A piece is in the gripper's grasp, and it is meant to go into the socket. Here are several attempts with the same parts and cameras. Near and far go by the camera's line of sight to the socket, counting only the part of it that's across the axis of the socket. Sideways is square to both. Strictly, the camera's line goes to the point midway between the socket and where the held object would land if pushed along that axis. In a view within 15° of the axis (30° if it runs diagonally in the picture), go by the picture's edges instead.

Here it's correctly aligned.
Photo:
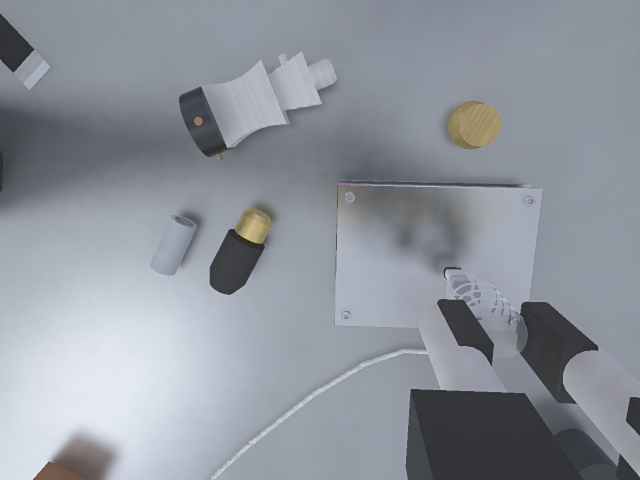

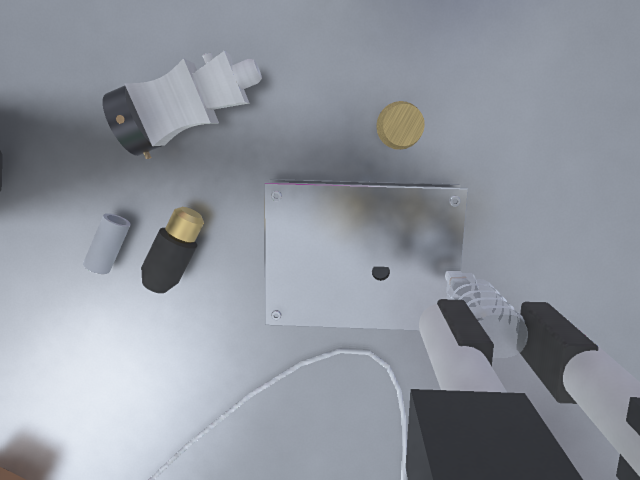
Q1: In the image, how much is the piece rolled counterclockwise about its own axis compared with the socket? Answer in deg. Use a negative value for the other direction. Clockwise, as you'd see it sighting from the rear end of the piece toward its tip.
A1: 2.8

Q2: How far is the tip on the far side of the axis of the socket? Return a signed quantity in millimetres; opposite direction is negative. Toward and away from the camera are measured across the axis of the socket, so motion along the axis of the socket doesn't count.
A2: 15.8

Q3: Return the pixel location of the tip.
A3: (453, 275)

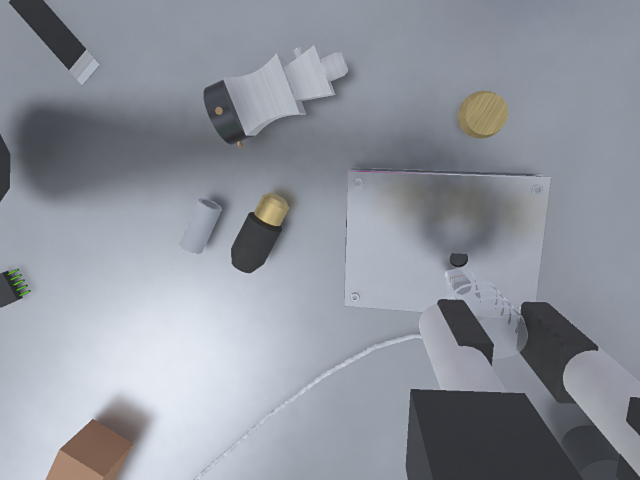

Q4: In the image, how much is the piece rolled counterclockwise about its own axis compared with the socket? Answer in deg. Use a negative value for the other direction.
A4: 13.6

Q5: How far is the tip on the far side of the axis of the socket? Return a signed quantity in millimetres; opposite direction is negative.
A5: 3.4

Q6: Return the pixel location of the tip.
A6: (453, 273)

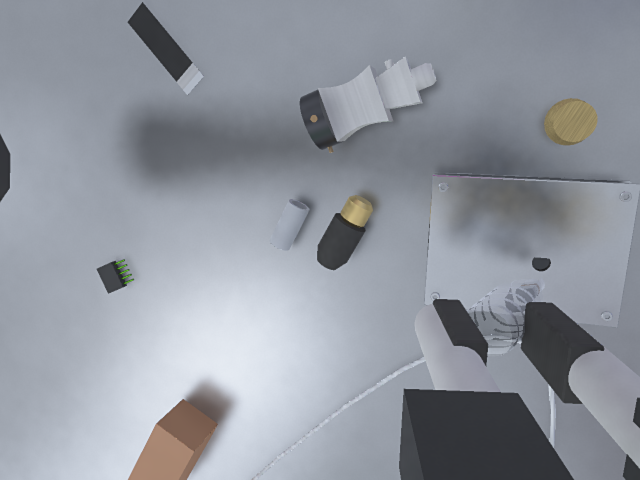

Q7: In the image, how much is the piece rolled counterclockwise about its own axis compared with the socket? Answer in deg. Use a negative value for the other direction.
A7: 17.5

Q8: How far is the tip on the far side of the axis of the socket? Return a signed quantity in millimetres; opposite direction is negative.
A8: 0.2

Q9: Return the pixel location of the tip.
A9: (535, 283)

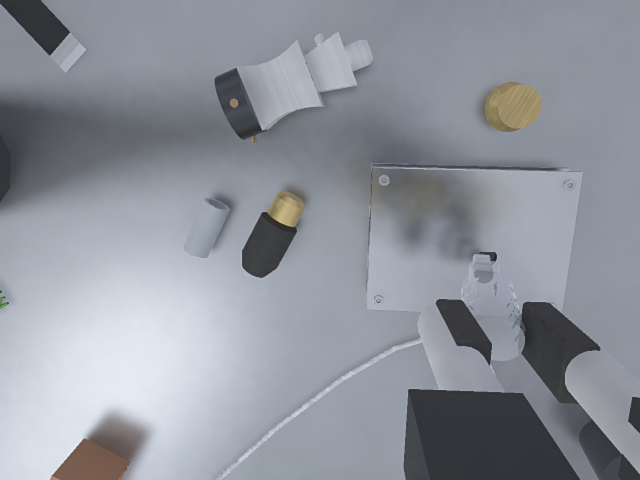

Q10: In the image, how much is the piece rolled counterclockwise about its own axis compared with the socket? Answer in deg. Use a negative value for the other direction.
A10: 0.0

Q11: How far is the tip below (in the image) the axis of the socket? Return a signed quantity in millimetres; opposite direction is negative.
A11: -0.2

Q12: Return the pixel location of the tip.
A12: (481, 258)

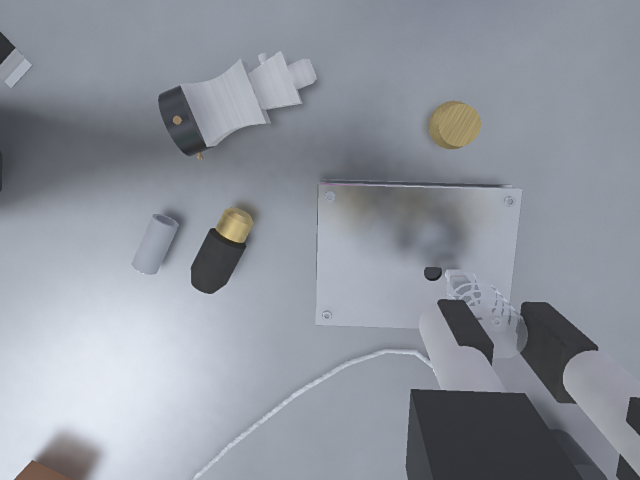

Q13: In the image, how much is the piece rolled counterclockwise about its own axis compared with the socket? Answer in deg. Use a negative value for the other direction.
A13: 0.8

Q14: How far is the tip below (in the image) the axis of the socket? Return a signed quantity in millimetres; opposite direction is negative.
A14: 0.0

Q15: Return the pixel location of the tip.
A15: (453, 273)

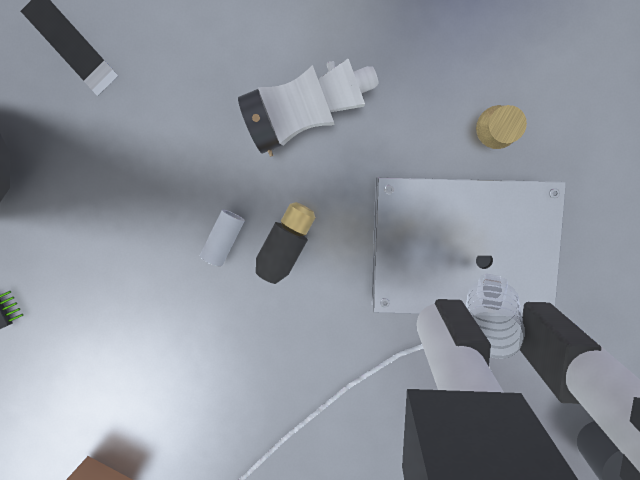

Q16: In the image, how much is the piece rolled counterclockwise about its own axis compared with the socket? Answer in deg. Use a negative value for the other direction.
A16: -5.1

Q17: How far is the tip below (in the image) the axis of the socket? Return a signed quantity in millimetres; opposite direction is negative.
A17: 4.4

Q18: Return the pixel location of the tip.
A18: (492, 278)
